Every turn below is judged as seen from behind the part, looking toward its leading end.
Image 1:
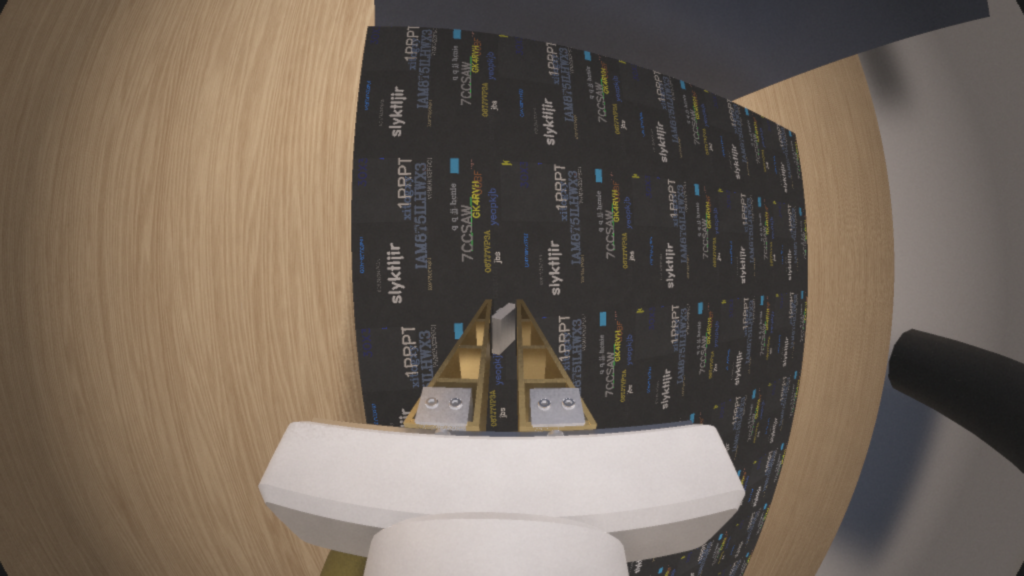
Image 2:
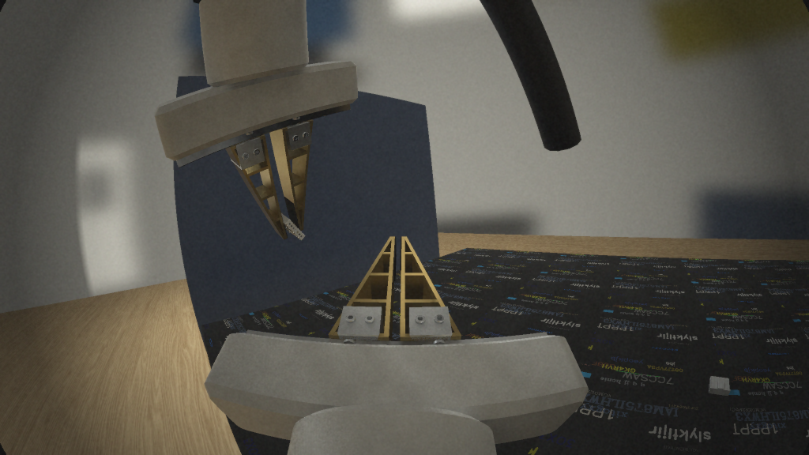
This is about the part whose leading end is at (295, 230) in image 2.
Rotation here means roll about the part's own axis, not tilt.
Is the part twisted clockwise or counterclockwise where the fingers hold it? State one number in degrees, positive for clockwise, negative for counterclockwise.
23

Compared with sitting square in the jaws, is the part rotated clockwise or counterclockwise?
Clockwise

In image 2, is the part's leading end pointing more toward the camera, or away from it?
Toward
